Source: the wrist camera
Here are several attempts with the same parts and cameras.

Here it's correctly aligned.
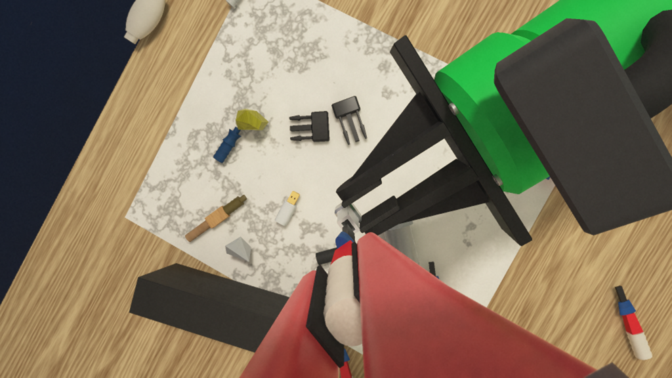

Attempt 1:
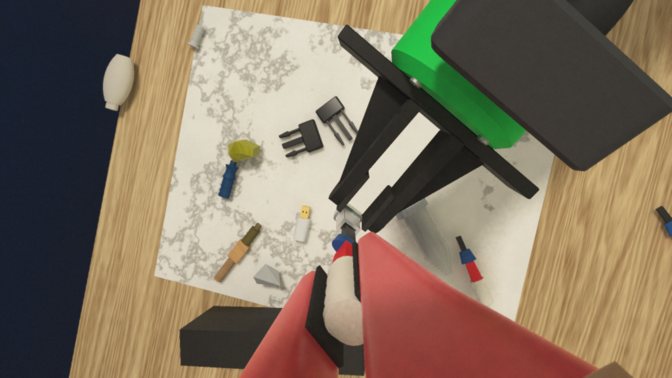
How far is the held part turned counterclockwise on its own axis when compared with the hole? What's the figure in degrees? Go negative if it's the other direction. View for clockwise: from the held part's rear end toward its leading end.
0
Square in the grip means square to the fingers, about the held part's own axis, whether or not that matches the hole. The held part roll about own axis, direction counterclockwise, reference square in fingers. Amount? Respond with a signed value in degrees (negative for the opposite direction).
17
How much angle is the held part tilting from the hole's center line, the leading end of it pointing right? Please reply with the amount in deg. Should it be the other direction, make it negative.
0
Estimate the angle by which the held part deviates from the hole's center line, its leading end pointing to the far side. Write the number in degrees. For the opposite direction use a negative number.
0
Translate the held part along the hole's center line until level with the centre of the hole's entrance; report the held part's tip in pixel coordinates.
x=348, y=229

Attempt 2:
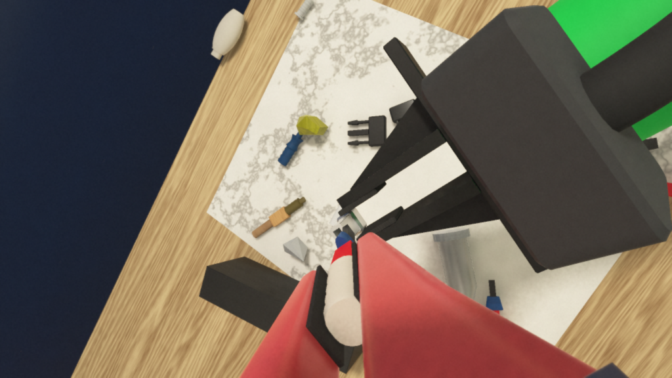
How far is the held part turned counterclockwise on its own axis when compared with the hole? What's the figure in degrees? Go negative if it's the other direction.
-1
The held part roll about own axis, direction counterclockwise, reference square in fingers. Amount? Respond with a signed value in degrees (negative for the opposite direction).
0
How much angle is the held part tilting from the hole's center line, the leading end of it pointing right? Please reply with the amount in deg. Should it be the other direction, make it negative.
-16
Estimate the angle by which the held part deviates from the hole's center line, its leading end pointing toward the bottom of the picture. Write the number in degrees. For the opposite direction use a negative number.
0
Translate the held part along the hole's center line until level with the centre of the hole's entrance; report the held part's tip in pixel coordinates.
x=349, y=229

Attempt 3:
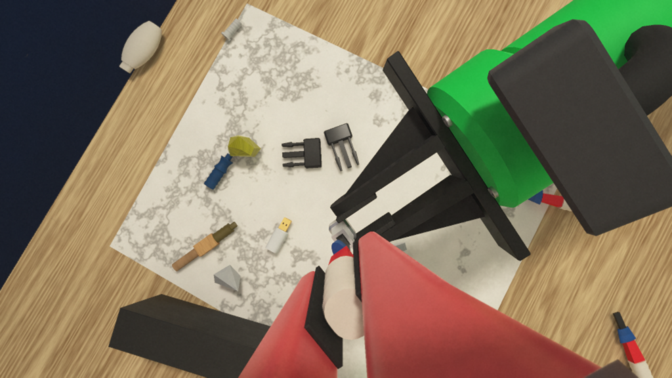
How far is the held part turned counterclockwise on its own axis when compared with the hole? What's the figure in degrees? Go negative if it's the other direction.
0
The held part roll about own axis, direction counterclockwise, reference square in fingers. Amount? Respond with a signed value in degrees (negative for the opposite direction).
0
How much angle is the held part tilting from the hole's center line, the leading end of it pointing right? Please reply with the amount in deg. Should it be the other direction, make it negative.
0
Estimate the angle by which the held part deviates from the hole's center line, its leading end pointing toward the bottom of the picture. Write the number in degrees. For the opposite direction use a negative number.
0
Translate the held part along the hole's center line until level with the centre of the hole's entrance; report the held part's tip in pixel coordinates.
x=343, y=241

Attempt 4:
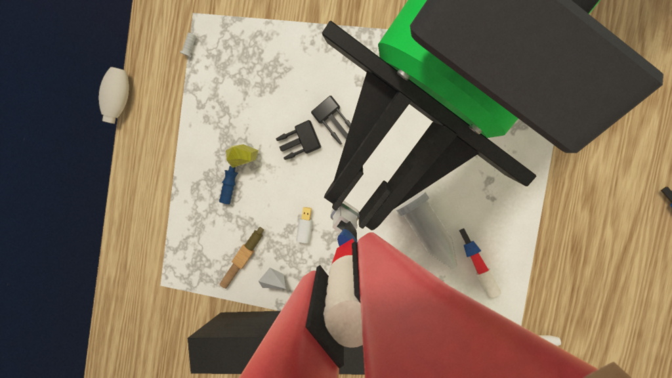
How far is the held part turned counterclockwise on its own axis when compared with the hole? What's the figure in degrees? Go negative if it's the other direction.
-22
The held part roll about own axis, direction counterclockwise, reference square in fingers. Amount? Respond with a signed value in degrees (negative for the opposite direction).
-2
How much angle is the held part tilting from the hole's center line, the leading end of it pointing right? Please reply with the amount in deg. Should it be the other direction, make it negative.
1
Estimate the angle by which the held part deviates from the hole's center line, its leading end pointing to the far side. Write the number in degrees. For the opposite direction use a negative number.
-1
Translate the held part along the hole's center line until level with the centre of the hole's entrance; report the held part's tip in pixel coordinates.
x=350, y=227

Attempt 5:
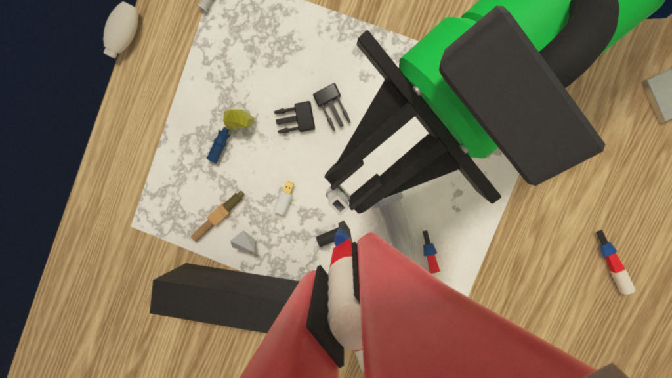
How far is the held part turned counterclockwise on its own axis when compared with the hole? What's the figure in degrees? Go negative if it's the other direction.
-10
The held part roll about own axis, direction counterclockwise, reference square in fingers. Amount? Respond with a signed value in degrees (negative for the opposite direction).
-3
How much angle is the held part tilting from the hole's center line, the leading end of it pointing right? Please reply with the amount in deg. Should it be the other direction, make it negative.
0
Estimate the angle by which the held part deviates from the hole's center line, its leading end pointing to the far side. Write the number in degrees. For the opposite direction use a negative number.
0
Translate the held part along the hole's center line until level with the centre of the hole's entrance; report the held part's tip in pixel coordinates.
x=342, y=207

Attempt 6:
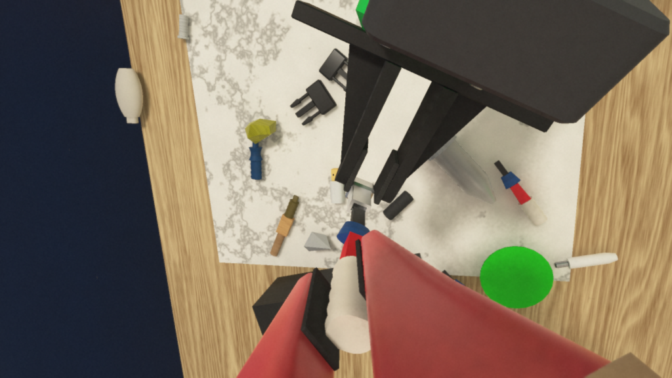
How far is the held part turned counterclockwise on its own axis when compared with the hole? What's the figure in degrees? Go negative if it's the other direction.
0
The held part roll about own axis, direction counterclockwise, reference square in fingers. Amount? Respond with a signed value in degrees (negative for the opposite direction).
32
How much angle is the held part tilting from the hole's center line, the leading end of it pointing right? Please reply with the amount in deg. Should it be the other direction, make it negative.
0
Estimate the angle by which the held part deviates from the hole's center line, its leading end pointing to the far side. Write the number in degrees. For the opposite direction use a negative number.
0
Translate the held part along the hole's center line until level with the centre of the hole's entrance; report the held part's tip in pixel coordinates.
x=358, y=208

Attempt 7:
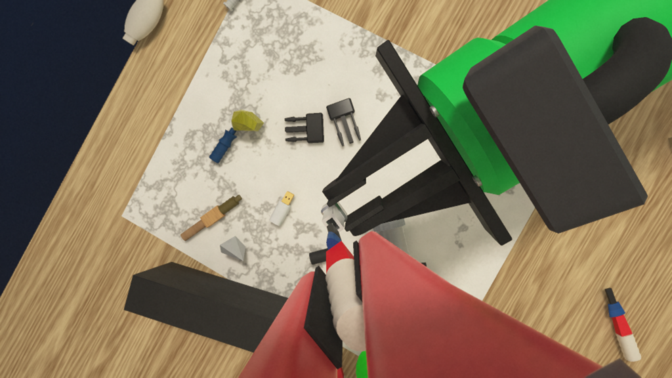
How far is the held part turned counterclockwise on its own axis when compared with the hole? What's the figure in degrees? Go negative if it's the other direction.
0
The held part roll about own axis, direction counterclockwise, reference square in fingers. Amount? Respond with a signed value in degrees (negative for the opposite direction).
0
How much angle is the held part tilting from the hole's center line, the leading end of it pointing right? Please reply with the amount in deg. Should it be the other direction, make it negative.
-8
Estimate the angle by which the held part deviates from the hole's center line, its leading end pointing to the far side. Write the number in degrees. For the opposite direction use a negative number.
-1
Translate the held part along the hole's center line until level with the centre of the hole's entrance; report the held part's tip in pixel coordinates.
x=333, y=222
